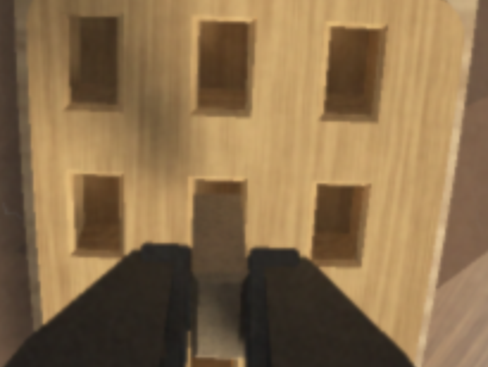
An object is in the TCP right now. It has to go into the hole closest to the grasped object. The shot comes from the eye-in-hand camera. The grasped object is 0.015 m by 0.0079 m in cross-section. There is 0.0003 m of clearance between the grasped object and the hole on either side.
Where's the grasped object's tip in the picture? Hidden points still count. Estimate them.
(215, 231)
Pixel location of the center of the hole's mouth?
(216, 221)
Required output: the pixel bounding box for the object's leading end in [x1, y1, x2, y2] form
[196, 196, 234, 264]
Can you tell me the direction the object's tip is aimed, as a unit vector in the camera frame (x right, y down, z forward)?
[-0.05, -0.38, 0.92]
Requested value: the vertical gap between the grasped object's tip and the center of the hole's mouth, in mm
10.9 mm
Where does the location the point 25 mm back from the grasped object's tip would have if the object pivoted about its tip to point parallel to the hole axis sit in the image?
(211, 313)
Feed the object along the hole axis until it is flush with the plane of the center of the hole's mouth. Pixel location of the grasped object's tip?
(216, 202)
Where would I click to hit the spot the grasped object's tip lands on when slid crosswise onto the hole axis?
(214, 250)
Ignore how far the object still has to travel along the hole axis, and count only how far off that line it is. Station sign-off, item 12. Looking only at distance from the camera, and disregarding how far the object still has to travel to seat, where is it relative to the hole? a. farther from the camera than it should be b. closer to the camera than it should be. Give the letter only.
b
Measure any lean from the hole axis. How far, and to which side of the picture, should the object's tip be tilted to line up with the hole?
2° to the right
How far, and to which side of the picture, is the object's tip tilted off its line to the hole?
2° to the left
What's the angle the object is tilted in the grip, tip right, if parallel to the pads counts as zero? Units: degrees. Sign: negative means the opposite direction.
-2
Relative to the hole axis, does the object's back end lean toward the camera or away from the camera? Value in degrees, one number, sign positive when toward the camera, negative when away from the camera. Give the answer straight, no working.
-1
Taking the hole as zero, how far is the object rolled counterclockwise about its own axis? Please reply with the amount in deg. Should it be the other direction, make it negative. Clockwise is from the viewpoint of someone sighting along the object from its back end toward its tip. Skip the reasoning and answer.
0
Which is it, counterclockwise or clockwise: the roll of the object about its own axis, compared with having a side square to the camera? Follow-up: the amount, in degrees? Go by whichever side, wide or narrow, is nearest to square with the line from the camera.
Clockwise, 4 deg
